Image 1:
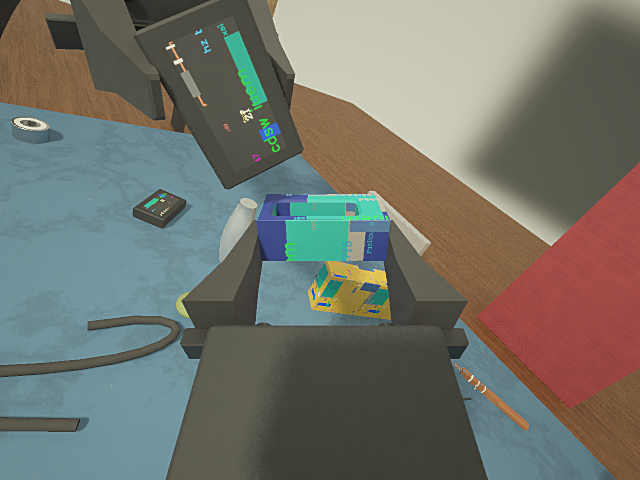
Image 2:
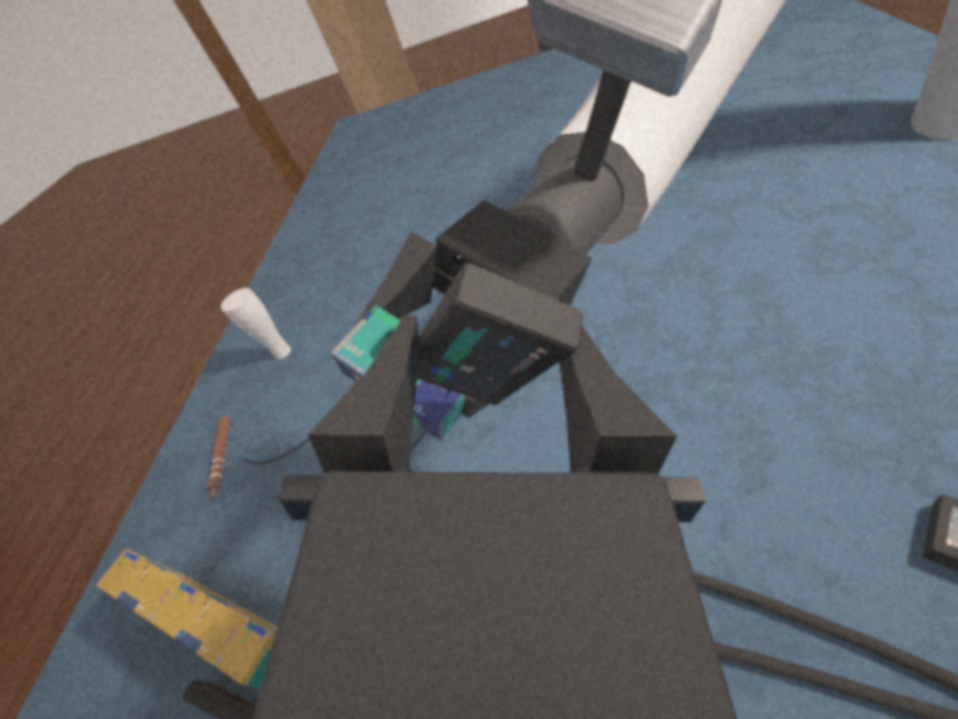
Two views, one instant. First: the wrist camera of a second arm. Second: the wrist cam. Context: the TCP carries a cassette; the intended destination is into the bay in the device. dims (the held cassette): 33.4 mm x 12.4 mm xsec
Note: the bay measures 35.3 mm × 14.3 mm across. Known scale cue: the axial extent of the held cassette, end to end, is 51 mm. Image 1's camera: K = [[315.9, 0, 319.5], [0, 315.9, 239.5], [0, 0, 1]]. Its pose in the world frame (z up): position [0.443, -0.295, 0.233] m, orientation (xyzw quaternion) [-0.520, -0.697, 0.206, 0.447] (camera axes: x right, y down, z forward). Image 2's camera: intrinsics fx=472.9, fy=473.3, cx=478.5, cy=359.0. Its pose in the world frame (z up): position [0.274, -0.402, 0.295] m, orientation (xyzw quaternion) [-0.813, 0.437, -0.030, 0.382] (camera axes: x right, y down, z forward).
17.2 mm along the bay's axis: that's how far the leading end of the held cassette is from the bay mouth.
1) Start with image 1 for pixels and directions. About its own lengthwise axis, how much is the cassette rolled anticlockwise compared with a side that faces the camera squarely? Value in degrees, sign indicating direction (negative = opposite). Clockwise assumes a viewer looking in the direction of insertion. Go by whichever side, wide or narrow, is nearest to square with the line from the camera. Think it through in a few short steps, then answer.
Across its leading end, its midline runs from x=225, y=185 to x=298, y=148
Square to the camera, that would run from x=225, y=183 to x=299, y=149
So it's rolled about 5° anticlockwise
Answer: +5
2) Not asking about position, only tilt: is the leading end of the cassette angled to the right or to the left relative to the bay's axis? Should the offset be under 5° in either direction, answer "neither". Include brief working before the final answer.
Leading end at x=262, y=166
50 mm back along its center line: x=190, y=16
If it were straight, that would be at x=247, y=6
The difference has a component of 55.8 px to the left
At about 3.42 px/mm, that's 55.8 / 3.42 = 16.3 mm
Its rear end leans asin(16.3 / 50) = 19° that way, so its leading end points to the right
Answer: right
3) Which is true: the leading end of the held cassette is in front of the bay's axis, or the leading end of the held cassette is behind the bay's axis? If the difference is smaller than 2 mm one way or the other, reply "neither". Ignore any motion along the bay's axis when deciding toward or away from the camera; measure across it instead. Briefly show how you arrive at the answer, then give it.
Image 1: leading end at x=262, y=166, bay at x=315, y=207
Image 2: leading end at x=455, y=375, bay at x=413, y=363
Let g be the gap along the axis, d the offset away from image 1's camera, and s the offset to the right in image 1
s ≈ -20.2 mm
In image 1 it looks 16.0 mm out along the axis: 0.91 g + 0.41 d + 0.04 s = 16.0
In image 2 it looks -7.1 mm out along the axis: 0.43 g - 0.64 d + 0.64 s = -7.1
Solving: g = 17.3 mm, d = 2.5 mm
Answer: behind
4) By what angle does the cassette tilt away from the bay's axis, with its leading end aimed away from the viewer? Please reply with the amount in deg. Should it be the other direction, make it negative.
+7
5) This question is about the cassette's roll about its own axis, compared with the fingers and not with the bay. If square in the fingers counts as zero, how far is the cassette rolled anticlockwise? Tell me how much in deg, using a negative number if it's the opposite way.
-12
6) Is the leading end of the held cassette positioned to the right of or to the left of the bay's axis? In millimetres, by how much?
left, 20.2 mm
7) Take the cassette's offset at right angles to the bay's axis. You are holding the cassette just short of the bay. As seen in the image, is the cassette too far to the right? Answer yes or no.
No
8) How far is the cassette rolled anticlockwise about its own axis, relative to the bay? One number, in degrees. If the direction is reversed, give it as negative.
+23
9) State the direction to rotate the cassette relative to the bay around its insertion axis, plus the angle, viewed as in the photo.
clockwise, 23°
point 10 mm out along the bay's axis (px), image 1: x=315, y=184
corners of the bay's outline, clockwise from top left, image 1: x=275, y=200, x=356, y=200, x=360, y=214, x=270, y=214
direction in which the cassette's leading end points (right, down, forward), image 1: [0.31, 0.73, 0.61]
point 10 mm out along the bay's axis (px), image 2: x=410, y=352
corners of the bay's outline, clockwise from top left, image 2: x=389, y=326, x=462, y=374, x=439, y=403, x=365, y=353
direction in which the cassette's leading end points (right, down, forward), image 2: [-0.36, 0.35, 0.86]
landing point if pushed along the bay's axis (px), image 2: x=456, y=393
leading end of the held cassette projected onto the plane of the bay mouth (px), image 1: x=266, y=206
